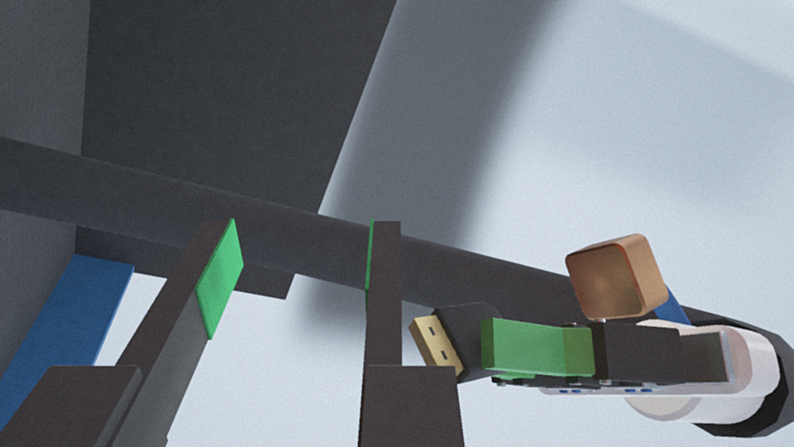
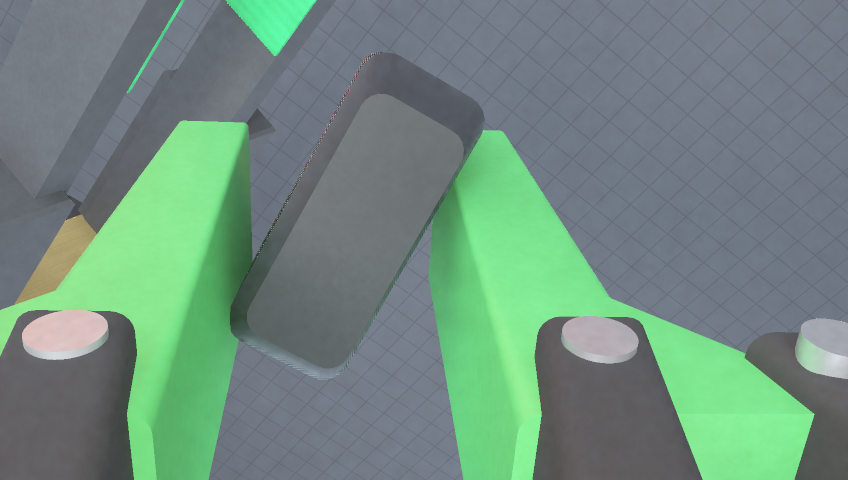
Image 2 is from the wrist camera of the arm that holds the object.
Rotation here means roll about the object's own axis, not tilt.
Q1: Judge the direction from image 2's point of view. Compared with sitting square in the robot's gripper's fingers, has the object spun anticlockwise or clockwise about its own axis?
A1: clockwise
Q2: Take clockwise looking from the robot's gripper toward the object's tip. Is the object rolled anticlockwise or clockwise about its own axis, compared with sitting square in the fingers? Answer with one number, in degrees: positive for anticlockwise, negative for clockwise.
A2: -27.7
